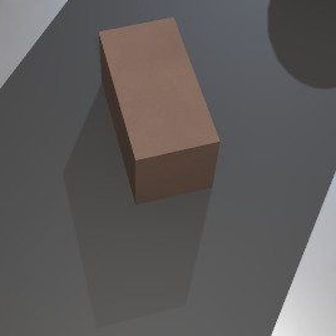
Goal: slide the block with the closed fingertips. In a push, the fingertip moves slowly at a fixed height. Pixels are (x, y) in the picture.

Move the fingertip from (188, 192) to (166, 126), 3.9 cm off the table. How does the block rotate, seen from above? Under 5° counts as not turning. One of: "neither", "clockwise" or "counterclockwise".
neither
